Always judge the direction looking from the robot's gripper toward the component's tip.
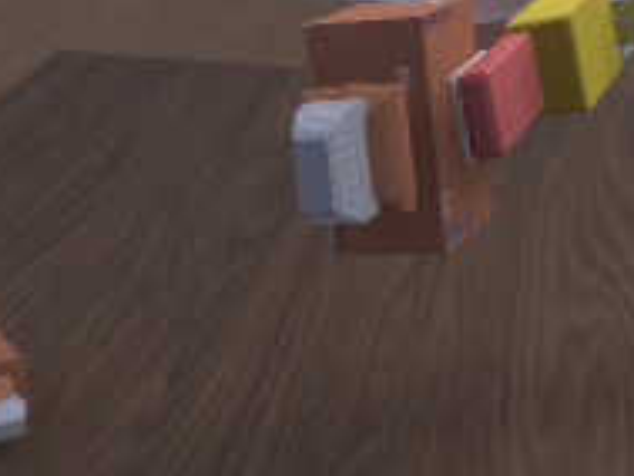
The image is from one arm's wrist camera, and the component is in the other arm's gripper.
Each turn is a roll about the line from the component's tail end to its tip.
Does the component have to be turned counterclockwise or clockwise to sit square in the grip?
Clockwise
